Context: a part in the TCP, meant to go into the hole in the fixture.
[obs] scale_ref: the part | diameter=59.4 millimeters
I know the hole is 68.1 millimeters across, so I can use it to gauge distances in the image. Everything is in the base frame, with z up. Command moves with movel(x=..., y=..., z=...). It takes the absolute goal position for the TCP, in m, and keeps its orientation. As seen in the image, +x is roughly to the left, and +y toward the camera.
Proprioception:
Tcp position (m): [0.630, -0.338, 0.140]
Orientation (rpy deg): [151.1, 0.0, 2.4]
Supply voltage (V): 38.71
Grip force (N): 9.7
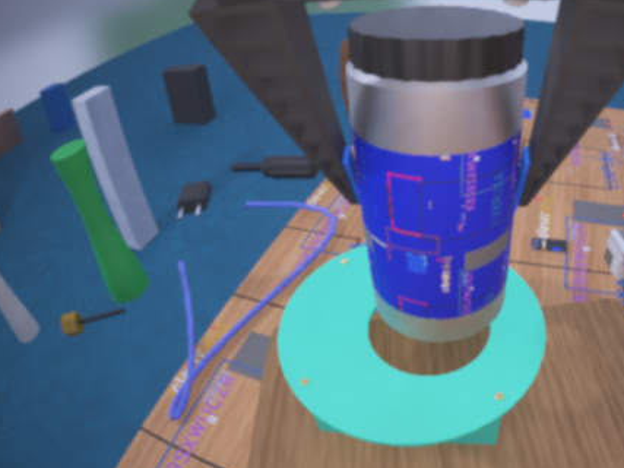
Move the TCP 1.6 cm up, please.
movel(x=0.630, y=-0.338, z=0.156)
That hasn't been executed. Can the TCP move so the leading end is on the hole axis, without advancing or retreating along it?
movel(x=0.638, y=-0.355, z=0.140)
